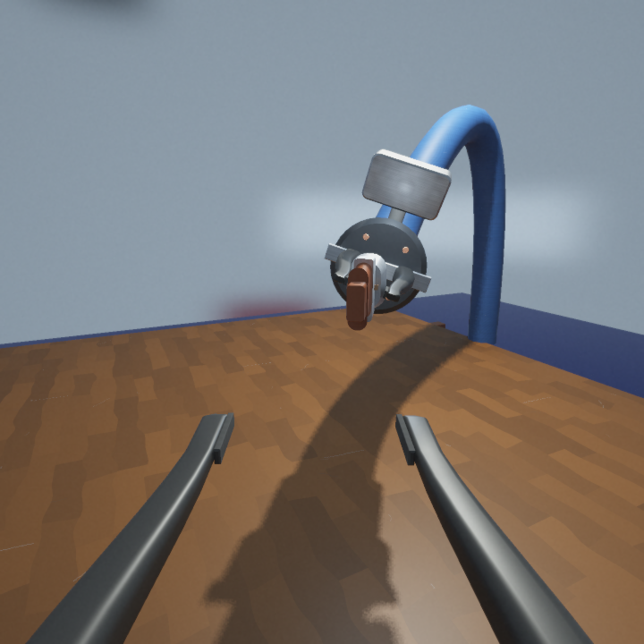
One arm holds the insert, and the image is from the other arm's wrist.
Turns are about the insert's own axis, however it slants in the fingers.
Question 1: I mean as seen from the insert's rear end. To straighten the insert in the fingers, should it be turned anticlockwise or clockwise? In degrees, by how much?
Anticlockwise, 17°
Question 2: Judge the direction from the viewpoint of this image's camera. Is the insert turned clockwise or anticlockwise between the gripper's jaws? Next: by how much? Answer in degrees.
Anticlockwise, 17°
